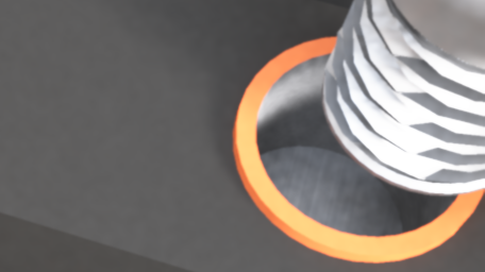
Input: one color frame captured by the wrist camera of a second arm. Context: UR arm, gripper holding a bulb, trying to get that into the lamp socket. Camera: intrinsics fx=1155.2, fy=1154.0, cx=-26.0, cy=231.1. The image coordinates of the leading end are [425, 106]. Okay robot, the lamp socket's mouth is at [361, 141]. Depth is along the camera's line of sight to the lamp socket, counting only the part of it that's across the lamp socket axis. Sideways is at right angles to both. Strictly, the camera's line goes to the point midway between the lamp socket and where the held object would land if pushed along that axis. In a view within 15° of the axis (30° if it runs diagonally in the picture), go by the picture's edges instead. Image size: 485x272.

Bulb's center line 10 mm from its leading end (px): [455, 58]
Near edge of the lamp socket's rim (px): [311, 219]
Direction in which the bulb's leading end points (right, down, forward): [0.02, 0.43, 0.90]

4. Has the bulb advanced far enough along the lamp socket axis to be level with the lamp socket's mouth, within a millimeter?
No
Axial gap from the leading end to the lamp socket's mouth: 8.9 mm
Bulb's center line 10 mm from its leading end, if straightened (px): [455, 60]
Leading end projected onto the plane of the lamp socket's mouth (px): [401, 141]

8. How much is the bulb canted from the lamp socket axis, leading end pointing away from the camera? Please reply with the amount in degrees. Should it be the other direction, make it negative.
-0.9

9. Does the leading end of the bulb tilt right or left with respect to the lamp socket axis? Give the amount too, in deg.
1.0° right
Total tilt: 1.3°
